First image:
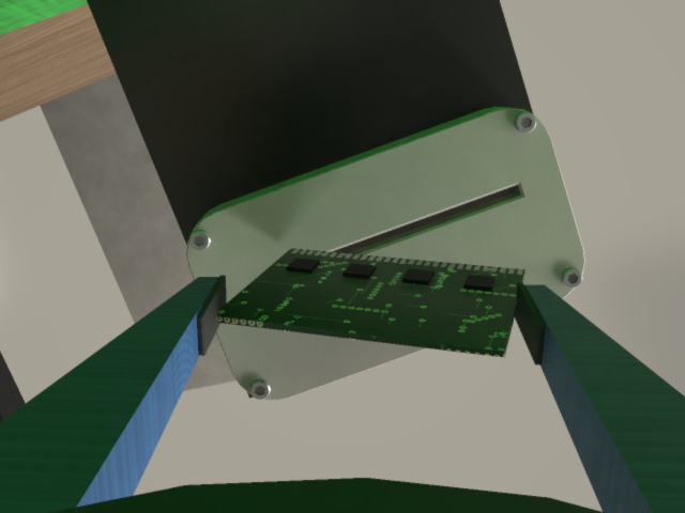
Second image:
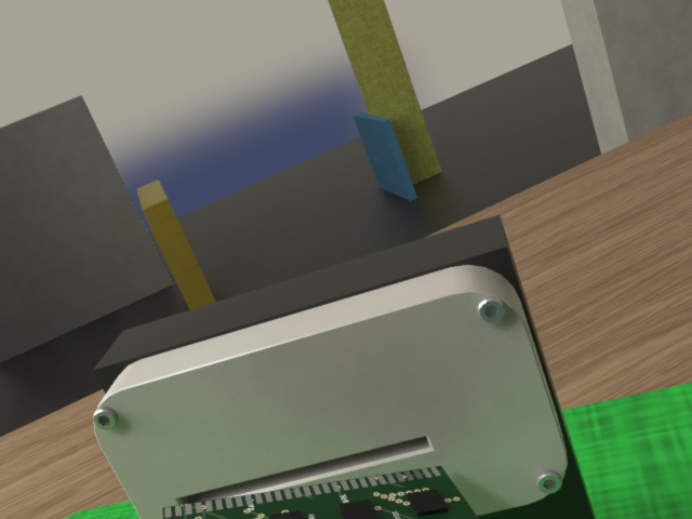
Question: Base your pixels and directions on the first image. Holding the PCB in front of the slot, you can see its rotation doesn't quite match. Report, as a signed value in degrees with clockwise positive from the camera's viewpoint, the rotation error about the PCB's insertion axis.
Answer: +20 degrees

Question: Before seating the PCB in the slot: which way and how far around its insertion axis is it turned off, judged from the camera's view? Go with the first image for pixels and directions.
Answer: clockwise 20°

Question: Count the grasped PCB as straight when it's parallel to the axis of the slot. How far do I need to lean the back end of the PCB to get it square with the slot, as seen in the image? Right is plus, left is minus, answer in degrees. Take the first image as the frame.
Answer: 20°

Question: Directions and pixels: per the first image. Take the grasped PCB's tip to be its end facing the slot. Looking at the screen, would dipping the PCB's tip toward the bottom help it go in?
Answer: Yes

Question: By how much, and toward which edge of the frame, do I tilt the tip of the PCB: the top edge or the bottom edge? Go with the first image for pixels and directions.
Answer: 7° toward the bottom edge

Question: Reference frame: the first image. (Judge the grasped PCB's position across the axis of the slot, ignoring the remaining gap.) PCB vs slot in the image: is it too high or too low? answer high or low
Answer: low

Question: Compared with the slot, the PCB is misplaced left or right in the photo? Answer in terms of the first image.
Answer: Left
